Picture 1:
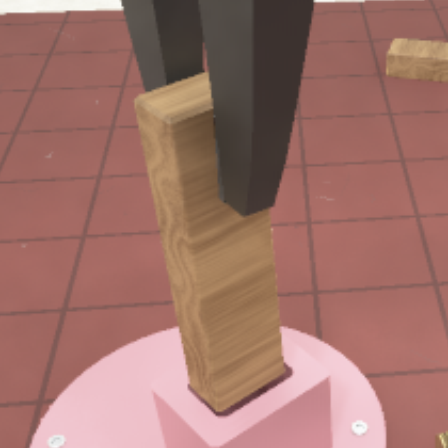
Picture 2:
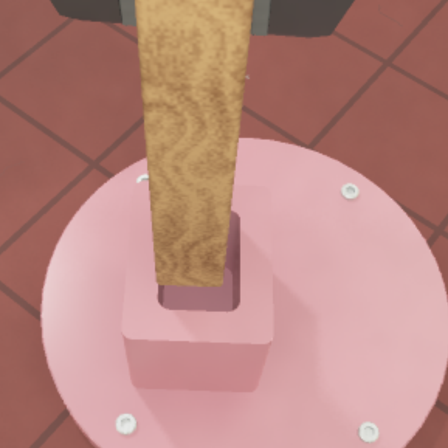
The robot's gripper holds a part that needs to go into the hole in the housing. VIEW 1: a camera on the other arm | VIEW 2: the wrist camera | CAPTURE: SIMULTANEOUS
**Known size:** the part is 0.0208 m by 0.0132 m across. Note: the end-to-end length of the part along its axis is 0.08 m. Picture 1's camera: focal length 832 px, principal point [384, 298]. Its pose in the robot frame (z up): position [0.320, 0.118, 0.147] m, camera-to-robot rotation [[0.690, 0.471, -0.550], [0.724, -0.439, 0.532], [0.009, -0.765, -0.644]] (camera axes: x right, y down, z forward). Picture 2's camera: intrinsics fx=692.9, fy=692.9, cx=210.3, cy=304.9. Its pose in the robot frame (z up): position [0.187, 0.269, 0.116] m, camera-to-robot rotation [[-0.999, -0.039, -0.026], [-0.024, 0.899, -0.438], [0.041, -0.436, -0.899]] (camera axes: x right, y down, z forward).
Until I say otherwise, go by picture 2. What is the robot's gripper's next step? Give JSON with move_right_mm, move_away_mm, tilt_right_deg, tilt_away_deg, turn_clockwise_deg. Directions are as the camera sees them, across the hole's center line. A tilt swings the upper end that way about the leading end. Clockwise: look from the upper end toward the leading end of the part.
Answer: {"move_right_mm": 2.0, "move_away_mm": -2.1, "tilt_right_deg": 0, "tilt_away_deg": 0, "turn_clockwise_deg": 0}
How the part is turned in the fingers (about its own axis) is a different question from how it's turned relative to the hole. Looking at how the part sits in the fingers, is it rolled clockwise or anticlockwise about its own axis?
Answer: Anticlockwise
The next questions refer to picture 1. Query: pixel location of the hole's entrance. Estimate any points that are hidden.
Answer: [241, 378]
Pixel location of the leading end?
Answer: [238, 380]
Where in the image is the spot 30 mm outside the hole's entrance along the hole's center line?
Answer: [228, 289]
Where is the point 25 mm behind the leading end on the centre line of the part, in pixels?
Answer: [227, 306]
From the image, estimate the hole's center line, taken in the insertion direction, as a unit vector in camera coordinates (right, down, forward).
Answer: [-0.01, 0.76, 0.64]
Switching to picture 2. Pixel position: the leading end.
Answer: [191, 242]
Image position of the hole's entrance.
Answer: [200, 257]
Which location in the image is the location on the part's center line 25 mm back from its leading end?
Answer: [192, 167]
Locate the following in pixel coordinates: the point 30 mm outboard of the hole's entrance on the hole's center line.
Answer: [205, 168]
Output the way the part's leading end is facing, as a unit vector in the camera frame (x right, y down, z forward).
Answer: [-0.04, 0.44, 0.90]
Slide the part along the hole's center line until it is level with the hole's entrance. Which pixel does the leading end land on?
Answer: [190, 248]
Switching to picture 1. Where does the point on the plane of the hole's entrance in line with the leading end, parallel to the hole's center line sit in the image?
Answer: [239, 386]
